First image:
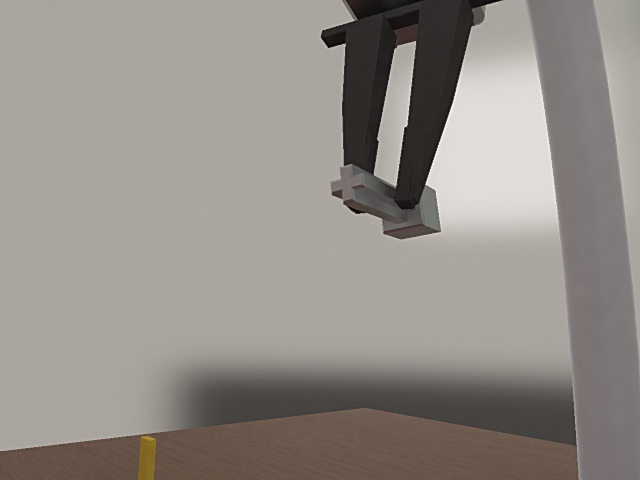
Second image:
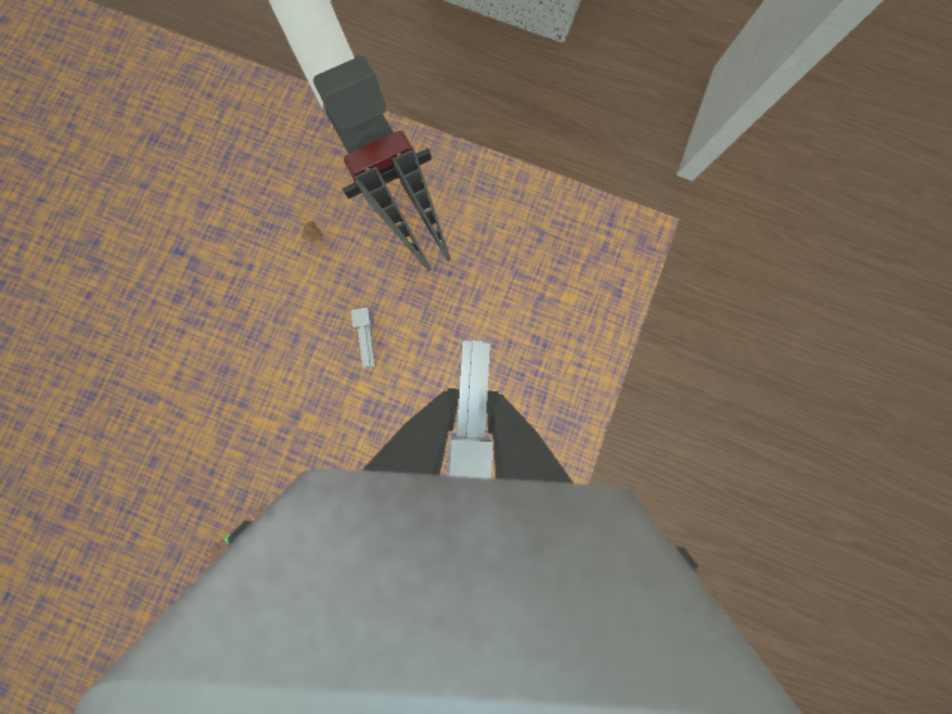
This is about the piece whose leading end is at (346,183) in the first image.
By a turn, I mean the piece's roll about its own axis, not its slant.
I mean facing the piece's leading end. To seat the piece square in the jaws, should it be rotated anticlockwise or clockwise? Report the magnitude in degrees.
6.9° clockwise
